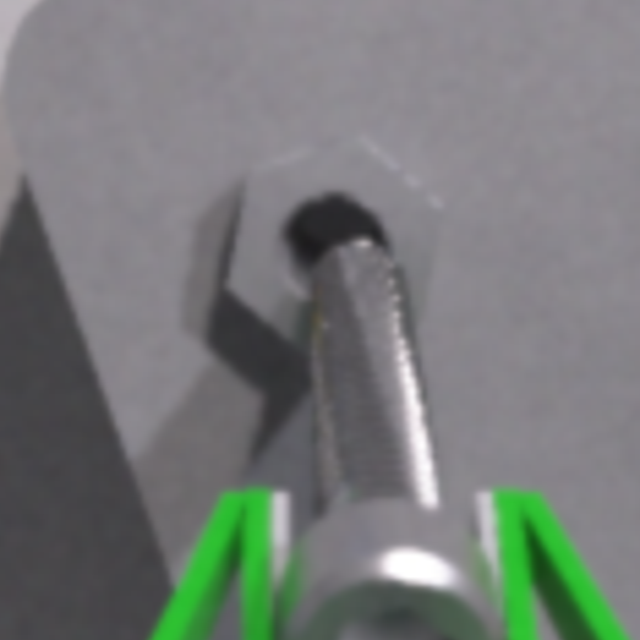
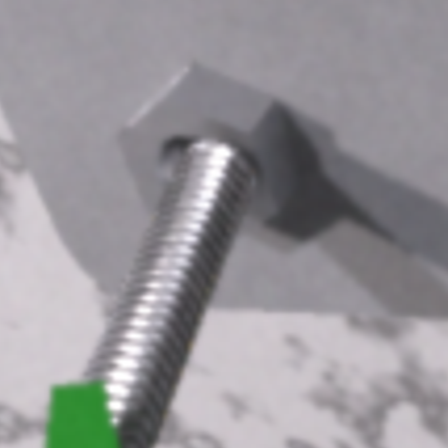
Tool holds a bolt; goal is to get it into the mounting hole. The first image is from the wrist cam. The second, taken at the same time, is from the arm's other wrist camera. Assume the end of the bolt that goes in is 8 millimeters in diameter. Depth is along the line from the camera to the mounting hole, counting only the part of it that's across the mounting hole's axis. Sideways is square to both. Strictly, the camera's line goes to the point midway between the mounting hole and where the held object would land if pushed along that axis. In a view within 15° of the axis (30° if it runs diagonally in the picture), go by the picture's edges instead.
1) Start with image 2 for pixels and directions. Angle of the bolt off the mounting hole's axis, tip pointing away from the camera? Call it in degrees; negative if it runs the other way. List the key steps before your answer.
If it were straight, the bolt would be seen about 47° from end-on
It's seen about 39° from end-on
Its back end leans 47 - 39 = 8° towards the camera, so its tip points away from the camera
=> 8

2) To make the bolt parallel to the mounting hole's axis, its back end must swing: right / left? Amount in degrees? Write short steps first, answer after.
Tip at (216, 173)
30 mm back along its center line: (128, 385)
If it were straight, that would be at (57, 376)
The difference has a component of 60.4 px right
At about 11.93 px/mm, that's 60.4 / 11.93 = 5.1 mm
Its back end leans asin(5.1 / 30) = 10° that way, so its tip points left
=> left, 10°

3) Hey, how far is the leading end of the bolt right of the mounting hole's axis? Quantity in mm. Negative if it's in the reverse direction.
1.5

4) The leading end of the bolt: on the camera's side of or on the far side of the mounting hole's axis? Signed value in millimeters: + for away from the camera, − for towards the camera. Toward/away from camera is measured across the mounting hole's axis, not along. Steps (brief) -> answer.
Tip at (216, 173), mounting hole at (195, 174)
Gap along the axis ≈ 0.9 mm
Pushed straight in, it lands at (220, 167)
Its miss has a component of 21.3 px towards the camera
Scale that way ≈ 7.16 px/mm
Offset = 21.3 / 7.16 = 3.0 mm
=> -3.0
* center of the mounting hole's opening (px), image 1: (335, 250)
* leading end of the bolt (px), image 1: (357, 288)
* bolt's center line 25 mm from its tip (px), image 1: (370, 421)
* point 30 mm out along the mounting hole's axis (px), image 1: (329, 310)
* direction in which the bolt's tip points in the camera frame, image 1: [0.00, -0.33, 0.94]
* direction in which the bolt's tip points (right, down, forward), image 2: [0.33, -0.61, 0.72]
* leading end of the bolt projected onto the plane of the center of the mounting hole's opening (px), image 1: (357, 286)

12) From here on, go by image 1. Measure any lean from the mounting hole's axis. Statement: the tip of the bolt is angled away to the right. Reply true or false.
false

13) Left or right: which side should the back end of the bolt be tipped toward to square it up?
Left
